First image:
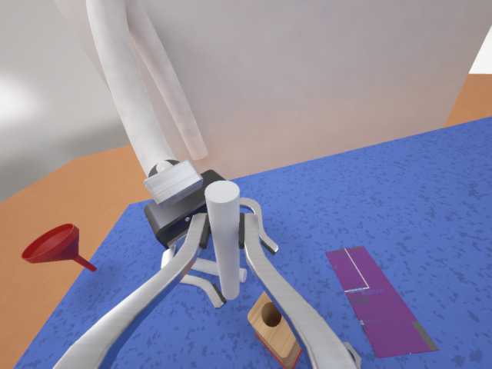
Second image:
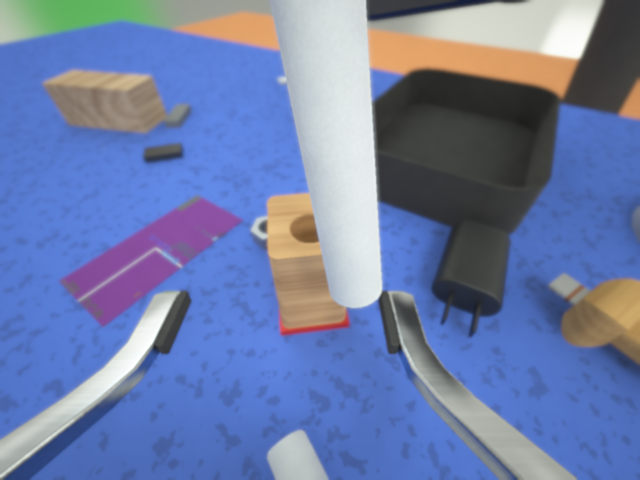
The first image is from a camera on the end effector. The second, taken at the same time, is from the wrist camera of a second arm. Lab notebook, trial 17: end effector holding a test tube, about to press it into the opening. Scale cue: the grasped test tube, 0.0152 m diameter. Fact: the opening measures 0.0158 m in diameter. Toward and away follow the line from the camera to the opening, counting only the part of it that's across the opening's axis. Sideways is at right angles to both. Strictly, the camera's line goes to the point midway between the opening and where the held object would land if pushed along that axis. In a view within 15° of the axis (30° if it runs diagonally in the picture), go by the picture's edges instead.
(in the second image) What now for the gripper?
Tilt the test tube's top 10 degrees right and 10 degrees closer to the camera, pivoting on its tip. Move the test tube 16 mm left and 33 mm farther from the camera. Then guide it straight in.
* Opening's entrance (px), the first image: (271, 313)
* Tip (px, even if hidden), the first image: (230, 290)
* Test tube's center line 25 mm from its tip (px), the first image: (229, 277)
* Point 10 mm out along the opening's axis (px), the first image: (269, 309)
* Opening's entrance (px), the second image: (310, 227)
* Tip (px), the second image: (355, 289)
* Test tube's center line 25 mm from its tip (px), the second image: (346, 217)
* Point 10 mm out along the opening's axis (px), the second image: (309, 207)
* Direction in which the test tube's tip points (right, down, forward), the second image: [0.16, 0.80, 0.58]
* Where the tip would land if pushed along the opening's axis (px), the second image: (353, 302)
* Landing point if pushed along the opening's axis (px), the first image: (232, 293)
